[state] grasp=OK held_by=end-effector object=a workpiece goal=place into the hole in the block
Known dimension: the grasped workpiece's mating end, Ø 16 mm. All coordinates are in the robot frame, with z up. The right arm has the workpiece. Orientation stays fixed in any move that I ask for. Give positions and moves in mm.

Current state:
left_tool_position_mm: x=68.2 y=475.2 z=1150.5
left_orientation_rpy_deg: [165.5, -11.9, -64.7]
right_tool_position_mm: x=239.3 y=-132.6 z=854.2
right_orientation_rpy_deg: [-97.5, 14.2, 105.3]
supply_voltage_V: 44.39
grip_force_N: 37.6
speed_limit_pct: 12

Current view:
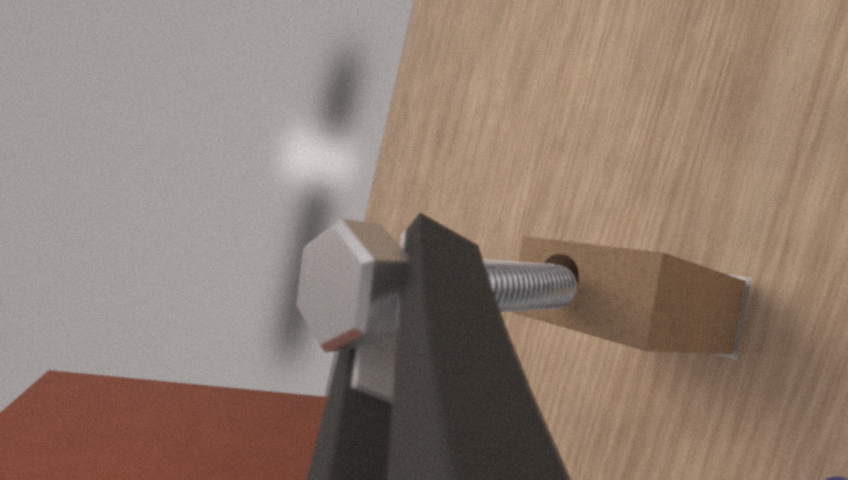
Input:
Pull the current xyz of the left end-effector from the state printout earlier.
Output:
x=68.2 y=475.2 z=1150.5

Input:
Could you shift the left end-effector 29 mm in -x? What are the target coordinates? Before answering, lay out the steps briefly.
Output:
Now at x=68.2 y=475.2 z=1150.5
Move by x=-29.0 y=0.0 z=0.0
x: 68.2 - 29.0 = 39.2
y: 475.2 + 0.0 = 475.2
z: 1150.5 + 0.0 = 1150.5
Final answer: x=39.2 y=475.2 z=1150.5

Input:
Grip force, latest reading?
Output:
37.6 N
